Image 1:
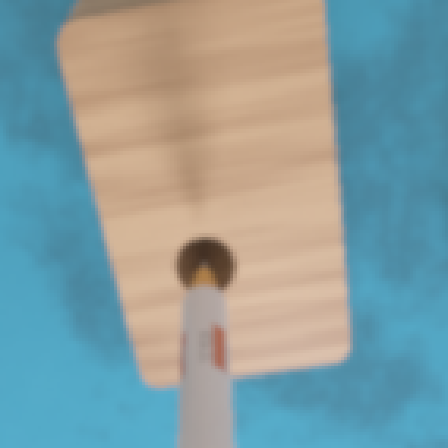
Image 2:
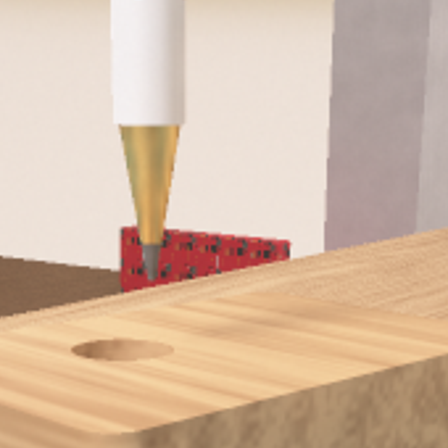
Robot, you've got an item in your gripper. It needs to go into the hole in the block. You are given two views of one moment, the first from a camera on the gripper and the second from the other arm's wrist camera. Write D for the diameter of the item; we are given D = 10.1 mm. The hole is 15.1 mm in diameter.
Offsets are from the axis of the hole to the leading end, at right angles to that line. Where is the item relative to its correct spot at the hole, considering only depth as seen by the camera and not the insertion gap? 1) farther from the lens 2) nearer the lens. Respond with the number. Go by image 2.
1
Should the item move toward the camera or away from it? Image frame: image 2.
toward
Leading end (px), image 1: x=204, y=263
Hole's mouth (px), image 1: x=205, y=267
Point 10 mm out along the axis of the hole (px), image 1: x=204, y=285
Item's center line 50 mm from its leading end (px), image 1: x=205, y=376
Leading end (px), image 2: x=151, y=280
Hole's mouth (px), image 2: x=122, y=349
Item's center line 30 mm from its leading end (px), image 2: x=148, y=61
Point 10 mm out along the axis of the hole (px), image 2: x=121, y=281
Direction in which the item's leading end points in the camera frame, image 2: [-0.01, 0.93, 0.36]
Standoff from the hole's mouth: 9.7 mm
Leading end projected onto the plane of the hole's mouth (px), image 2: x=152, y=345
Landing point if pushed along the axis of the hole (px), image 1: x=204, y=246
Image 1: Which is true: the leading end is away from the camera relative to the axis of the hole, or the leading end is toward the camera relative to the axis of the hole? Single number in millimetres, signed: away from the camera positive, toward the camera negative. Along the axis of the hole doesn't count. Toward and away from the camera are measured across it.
-5.2
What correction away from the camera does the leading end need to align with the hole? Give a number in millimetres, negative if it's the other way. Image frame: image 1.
5.2
